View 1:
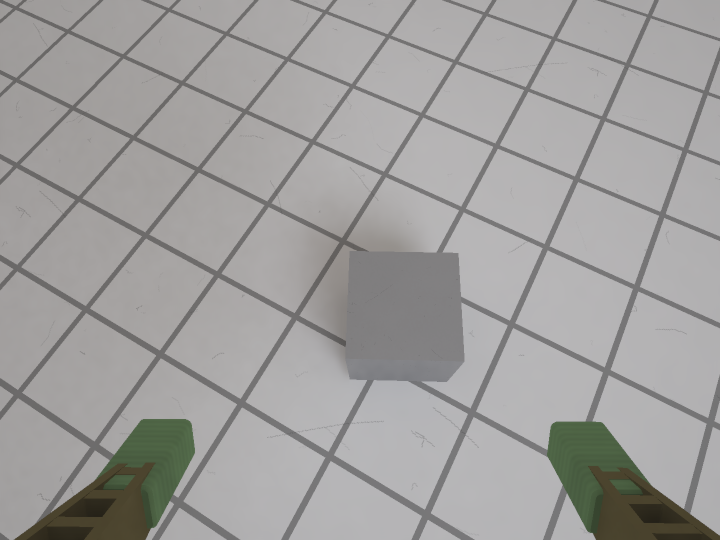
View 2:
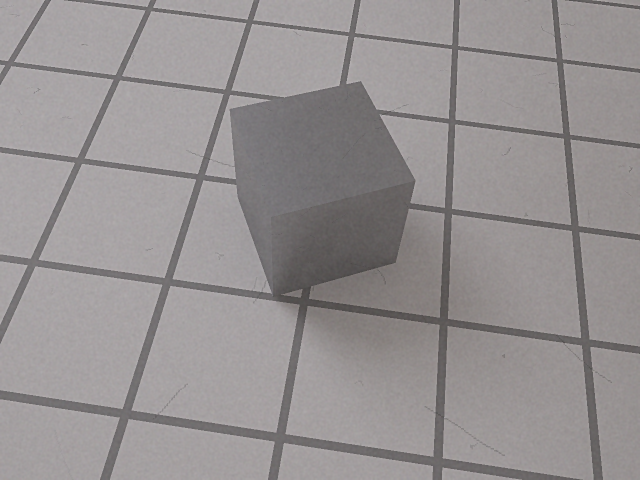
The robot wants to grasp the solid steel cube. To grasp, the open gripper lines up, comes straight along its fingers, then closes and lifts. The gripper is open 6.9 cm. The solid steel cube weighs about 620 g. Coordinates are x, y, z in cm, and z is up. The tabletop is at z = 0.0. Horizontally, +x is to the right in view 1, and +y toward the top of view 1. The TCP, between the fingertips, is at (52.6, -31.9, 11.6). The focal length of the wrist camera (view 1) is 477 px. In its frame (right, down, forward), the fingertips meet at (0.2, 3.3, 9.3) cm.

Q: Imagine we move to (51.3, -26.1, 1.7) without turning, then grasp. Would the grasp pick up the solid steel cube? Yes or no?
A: No
